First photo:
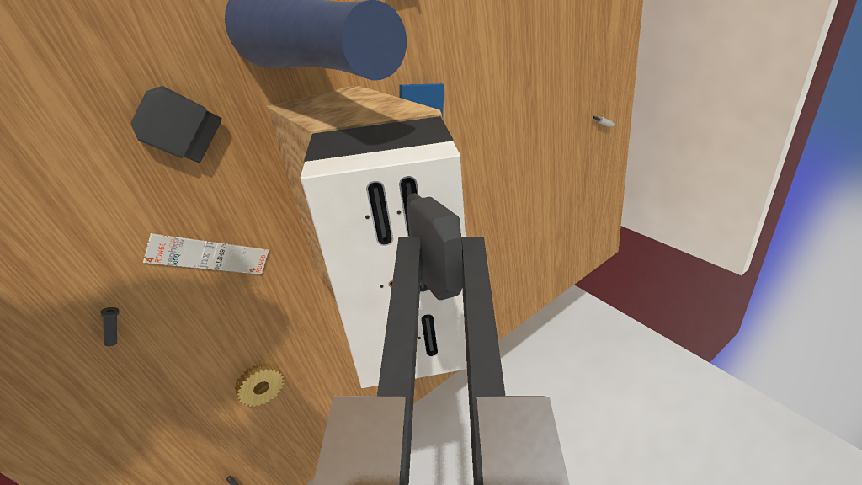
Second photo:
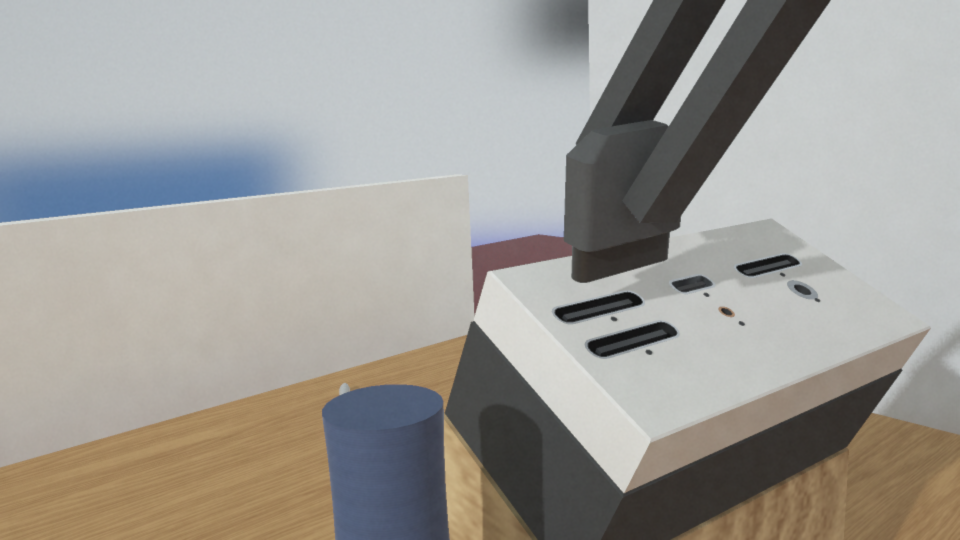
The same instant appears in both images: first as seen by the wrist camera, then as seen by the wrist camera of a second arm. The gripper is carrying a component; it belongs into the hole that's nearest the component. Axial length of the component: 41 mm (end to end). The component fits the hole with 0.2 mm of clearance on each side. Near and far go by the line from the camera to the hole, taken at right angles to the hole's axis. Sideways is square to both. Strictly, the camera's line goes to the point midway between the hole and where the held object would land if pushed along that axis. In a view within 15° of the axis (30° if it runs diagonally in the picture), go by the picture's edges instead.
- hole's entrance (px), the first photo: [411, 210]
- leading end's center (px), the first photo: [415, 228]
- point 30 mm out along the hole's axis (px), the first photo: [418, 242]
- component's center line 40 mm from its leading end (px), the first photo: [452, 264]
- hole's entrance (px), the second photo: [599, 306]
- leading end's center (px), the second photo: [620, 267]
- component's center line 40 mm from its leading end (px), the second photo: [629, 132]
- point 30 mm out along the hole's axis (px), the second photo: [634, 222]
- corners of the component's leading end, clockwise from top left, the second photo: [567, 276], [656, 252], [671, 259], [581, 285]
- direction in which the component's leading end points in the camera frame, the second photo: [0.02, 0.91, 0.42]
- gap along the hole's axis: 13.9 mm
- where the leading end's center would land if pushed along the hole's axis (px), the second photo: [605, 305]
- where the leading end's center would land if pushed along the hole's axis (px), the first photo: [412, 214]

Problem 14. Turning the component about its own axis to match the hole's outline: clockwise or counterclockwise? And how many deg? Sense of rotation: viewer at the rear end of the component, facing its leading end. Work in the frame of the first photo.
counterclockwise, 5°

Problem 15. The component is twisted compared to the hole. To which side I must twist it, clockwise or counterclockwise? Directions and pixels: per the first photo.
Counterclockwise

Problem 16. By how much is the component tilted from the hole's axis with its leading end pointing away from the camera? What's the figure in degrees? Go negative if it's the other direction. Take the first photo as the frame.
6

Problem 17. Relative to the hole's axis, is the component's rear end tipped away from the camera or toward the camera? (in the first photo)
toward

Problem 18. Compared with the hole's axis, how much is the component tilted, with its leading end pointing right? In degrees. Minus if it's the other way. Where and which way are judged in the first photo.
-16

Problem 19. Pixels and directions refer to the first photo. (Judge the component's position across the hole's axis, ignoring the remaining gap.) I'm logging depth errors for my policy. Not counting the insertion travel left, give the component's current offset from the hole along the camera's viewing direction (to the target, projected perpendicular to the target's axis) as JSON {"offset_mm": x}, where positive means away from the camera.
{"offset_mm": 2.2}

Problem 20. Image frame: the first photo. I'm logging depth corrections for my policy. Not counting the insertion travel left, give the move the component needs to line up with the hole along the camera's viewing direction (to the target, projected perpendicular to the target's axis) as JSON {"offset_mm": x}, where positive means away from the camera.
{"offset_mm": -2.2}

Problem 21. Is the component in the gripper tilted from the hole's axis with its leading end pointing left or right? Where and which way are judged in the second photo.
right

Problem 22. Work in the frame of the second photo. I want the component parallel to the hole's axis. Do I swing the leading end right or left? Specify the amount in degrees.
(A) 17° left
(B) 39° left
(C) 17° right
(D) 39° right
A
